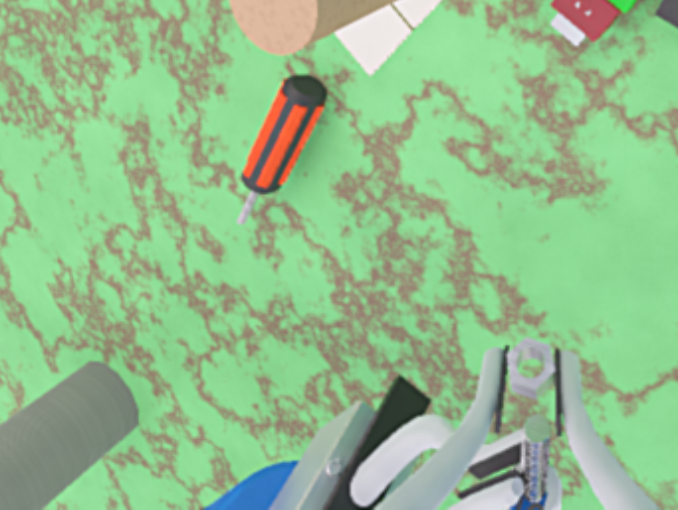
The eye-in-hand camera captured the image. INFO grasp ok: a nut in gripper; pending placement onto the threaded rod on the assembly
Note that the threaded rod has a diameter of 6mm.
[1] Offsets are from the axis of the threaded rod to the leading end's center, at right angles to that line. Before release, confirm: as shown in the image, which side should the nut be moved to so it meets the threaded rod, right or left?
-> Right

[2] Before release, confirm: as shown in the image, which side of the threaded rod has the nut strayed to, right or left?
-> Left

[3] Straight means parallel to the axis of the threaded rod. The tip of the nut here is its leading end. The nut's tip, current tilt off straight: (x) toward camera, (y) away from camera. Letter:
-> y

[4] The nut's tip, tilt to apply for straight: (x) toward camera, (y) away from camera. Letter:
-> x

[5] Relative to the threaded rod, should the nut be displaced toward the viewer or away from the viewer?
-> Toward the viewer

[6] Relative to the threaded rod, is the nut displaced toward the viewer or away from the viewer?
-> Away from the viewer

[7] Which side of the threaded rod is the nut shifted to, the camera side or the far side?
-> The far side, 10.8 mm.
